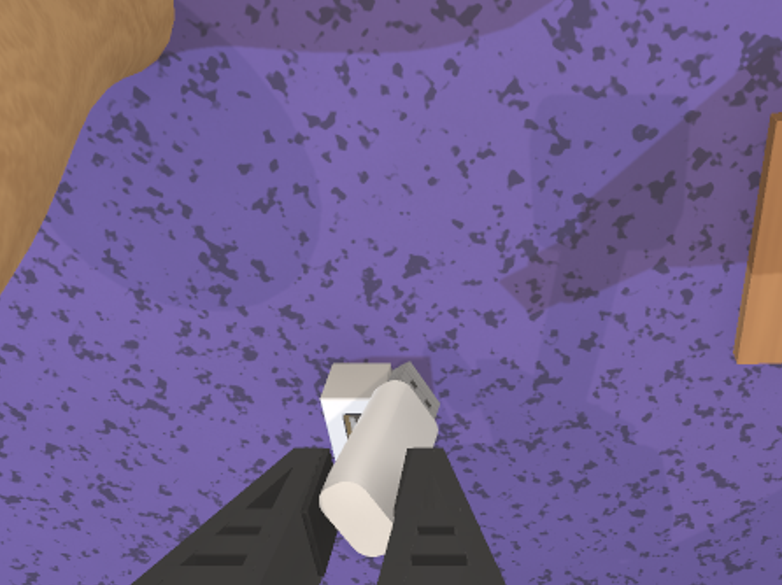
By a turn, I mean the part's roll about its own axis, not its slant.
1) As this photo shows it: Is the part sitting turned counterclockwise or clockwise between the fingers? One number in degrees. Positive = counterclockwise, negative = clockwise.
30.3
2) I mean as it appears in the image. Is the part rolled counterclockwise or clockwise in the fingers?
counterclockwise
